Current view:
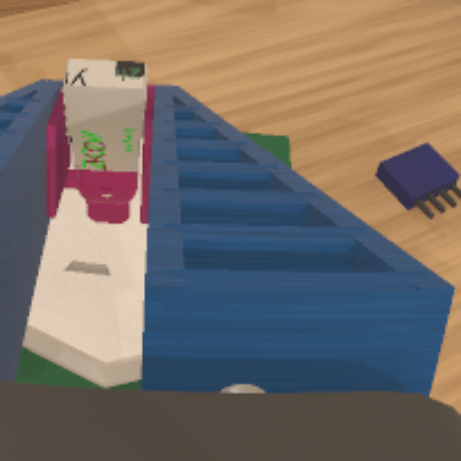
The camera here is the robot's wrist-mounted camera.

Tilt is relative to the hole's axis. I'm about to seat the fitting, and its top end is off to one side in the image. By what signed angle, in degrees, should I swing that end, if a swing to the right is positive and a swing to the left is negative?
2°

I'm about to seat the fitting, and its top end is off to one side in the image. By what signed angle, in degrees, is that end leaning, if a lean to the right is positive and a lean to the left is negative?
-2°

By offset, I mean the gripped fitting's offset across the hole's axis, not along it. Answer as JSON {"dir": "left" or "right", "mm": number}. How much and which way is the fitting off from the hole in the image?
{"dir": "right", "mm": 4.6}

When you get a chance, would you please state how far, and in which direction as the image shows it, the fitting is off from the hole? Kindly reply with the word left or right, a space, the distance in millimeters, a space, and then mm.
right 4.6 mm

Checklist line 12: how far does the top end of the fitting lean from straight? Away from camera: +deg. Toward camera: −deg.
-5°

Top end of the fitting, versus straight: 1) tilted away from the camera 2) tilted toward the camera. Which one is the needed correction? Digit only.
1
